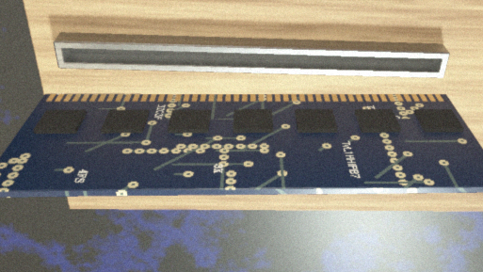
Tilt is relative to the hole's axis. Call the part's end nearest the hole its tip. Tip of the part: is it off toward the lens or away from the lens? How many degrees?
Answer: Away from the lens, 2°

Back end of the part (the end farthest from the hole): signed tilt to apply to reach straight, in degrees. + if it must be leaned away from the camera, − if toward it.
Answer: 2°

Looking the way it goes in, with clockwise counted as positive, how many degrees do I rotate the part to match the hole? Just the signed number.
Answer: +2

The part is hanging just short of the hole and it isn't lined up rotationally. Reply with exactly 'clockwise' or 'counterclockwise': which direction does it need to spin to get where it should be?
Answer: clockwise

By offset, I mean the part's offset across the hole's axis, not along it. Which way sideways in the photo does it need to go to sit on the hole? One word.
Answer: right

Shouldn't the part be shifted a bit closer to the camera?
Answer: Yes

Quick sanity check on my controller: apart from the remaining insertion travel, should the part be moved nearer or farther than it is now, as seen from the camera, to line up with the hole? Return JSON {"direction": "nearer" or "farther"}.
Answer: {"direction": "nearer"}
